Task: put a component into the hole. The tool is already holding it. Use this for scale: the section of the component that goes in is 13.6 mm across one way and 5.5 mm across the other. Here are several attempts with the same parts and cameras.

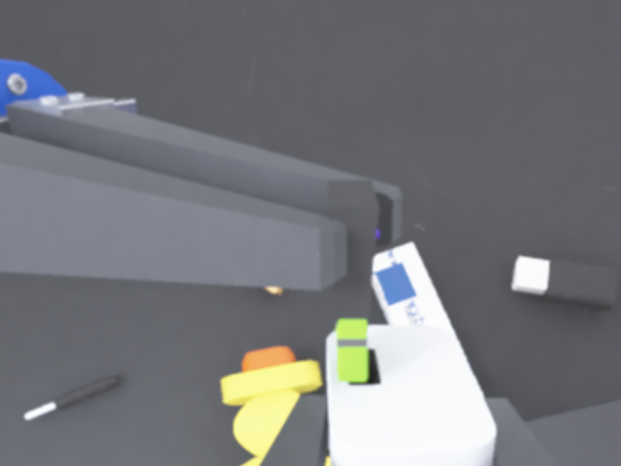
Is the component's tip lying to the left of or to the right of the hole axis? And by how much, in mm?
2.2 mm left

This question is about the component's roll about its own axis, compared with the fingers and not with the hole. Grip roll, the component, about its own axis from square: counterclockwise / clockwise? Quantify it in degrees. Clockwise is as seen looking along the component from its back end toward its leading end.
30° counterclockwise

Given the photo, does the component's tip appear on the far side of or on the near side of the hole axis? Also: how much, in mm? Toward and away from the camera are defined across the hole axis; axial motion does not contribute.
1.6 mm to the near side

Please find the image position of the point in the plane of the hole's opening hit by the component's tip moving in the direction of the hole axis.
(351, 370)

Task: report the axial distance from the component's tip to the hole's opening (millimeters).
1.2

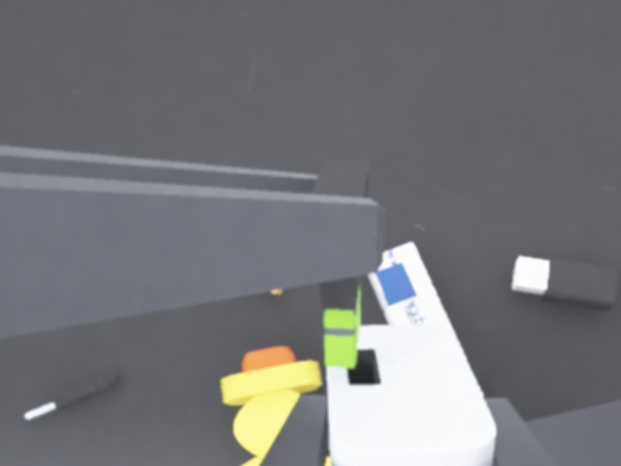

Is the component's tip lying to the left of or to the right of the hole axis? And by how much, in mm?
3.7 mm left

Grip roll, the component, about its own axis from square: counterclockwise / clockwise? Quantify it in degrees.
16° clockwise

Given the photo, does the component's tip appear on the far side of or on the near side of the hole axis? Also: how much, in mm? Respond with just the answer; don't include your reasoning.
0.7 mm to the near side

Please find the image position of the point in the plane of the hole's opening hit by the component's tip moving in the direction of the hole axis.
(343, 367)

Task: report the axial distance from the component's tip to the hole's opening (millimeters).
4.7

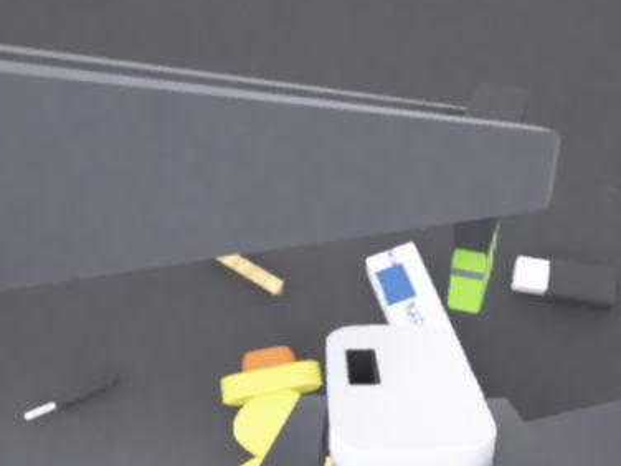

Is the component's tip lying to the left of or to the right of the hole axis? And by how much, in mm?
19.5 mm right

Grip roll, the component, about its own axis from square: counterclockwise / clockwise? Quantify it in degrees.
31° clockwise

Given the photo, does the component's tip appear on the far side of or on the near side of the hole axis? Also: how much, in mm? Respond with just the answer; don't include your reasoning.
0.3 mm to the near side

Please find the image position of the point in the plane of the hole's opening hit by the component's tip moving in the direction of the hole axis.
(462, 372)

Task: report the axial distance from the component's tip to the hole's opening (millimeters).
17.7

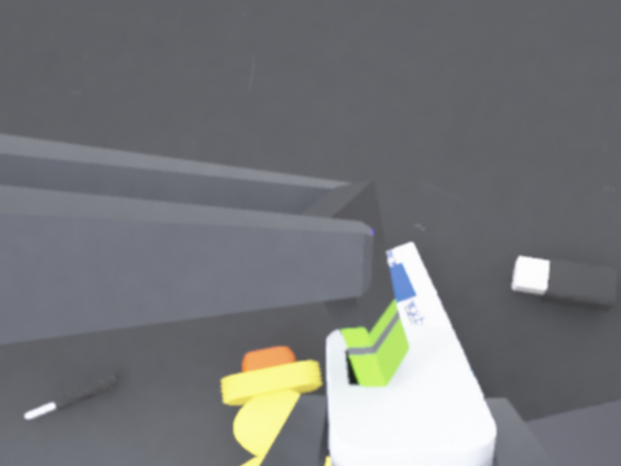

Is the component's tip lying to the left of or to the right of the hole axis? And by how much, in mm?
4.7 mm right

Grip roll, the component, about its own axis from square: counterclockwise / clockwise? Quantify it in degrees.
28° clockwise

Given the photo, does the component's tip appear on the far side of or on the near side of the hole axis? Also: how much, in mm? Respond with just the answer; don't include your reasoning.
3.1 mm to the near side

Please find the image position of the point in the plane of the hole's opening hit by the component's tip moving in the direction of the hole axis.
(386, 374)

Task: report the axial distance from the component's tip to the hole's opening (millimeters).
1.6

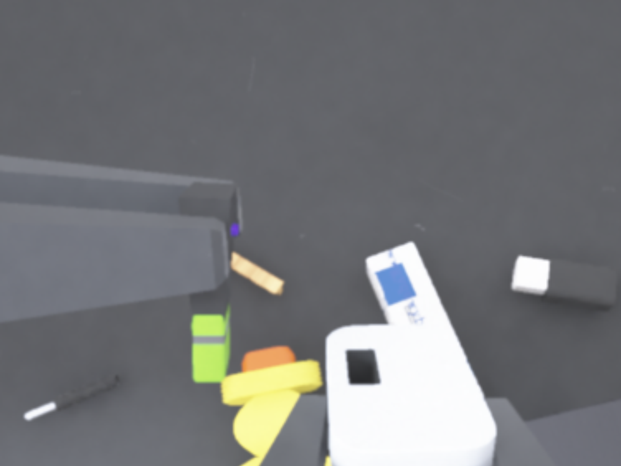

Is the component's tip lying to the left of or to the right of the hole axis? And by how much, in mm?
28.7 mm left

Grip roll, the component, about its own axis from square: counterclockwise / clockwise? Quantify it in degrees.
2° counterclockwise

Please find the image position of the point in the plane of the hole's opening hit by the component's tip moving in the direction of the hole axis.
(213, 372)

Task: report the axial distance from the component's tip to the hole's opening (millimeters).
1.3
